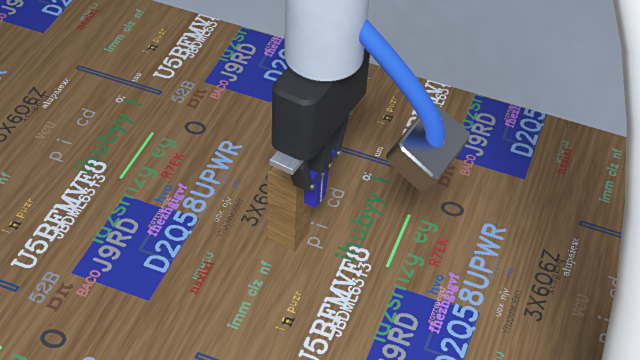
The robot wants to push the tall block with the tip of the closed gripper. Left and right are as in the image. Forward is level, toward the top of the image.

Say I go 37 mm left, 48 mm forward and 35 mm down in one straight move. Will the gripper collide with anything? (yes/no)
yes
